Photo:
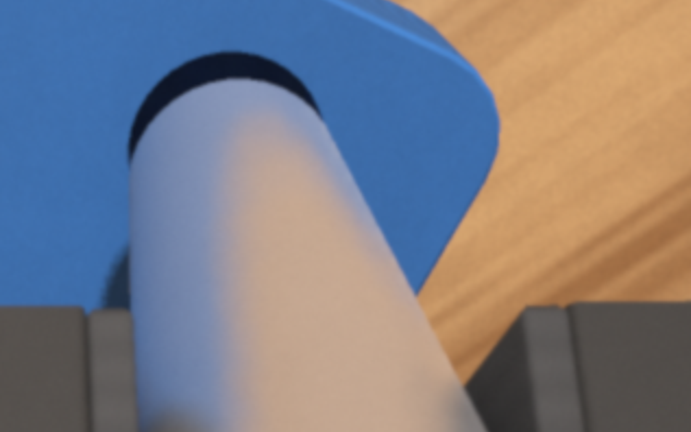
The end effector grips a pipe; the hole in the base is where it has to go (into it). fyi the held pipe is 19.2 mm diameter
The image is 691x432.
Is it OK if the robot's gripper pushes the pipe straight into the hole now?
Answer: Yes. It's lined up and straight, so slide it straight in.
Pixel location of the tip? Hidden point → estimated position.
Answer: [233, 185]
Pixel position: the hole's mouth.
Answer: [225, 151]
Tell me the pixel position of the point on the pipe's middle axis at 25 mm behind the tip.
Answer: [253, 264]
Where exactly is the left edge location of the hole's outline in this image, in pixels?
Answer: [127, 149]
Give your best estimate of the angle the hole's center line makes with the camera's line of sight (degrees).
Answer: 13
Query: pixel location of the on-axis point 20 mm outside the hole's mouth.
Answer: [236, 203]
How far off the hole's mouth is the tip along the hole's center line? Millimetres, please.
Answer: Unclear from nearly end-on: about 0 to 18 mm. A side view would help.
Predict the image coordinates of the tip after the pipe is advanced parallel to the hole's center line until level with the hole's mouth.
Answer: [226, 151]
